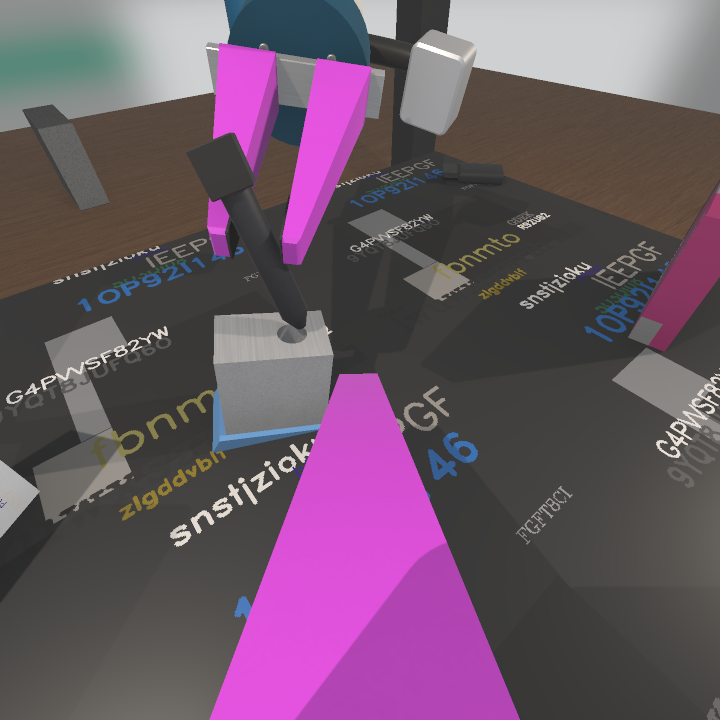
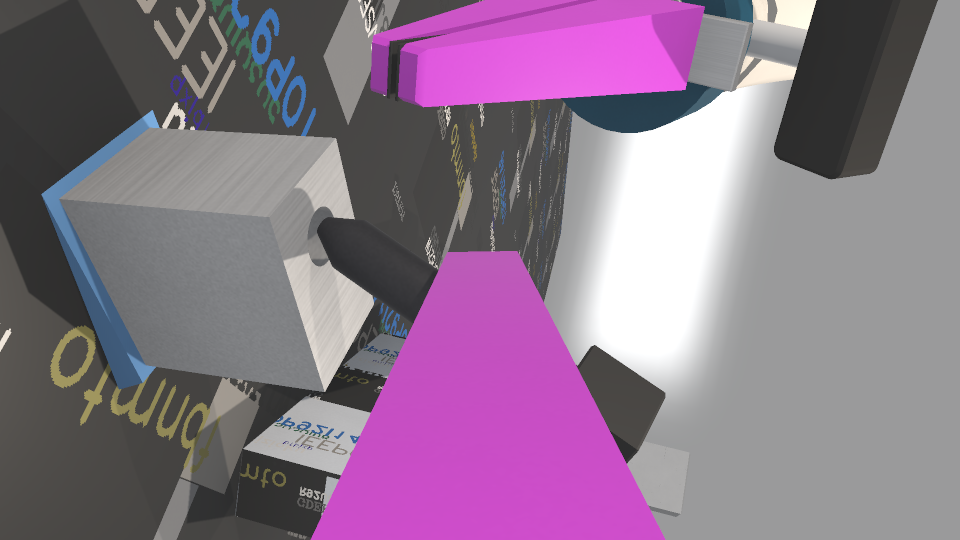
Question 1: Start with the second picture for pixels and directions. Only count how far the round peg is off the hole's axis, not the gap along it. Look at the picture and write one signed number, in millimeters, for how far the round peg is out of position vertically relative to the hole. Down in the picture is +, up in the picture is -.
-2.3 mm
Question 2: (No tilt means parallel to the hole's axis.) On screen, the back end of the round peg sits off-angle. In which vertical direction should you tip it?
Up
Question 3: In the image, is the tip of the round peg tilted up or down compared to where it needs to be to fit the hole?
up
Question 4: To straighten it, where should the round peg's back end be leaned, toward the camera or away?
It should be leaned toward the camera.
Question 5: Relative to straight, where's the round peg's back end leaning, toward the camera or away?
It's leaning away from the camera.
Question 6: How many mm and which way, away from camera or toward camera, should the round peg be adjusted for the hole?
3.8 mm away from the camera.
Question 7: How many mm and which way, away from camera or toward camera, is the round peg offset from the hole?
3.8 mm toward the camera.
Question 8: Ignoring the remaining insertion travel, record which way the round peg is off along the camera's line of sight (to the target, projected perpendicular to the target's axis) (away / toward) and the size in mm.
Toward, 3.8 mm
